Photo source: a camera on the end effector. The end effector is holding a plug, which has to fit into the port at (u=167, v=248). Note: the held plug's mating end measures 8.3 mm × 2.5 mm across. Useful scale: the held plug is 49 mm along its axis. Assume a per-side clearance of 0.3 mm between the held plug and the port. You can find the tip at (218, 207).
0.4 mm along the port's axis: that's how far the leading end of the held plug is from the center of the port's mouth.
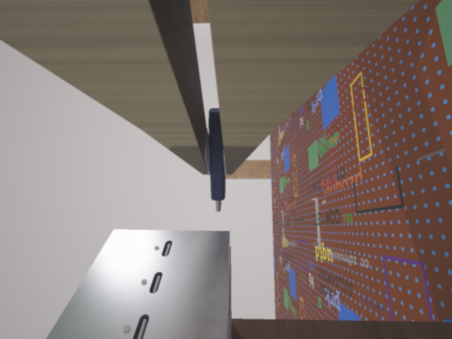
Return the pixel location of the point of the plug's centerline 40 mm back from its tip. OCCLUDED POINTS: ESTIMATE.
(217, 130)
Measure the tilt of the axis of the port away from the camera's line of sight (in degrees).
45.8 degrees
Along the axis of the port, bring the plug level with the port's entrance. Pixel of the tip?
(218, 208)
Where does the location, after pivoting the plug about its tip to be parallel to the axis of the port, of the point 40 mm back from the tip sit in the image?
(215, 132)
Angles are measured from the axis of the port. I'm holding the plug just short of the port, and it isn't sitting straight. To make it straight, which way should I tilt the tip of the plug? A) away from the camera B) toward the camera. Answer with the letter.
A
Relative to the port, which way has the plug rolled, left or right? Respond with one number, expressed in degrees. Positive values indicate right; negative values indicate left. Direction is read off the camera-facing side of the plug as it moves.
0.0
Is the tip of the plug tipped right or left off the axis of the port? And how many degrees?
Left, 1.3 degrees
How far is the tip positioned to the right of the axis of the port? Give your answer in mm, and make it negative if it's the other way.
24.8
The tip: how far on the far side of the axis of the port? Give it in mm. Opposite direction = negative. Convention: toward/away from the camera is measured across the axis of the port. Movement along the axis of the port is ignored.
22.6
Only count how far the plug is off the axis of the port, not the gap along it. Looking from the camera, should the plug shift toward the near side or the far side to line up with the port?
Near side
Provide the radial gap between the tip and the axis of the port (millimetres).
33.5 mm
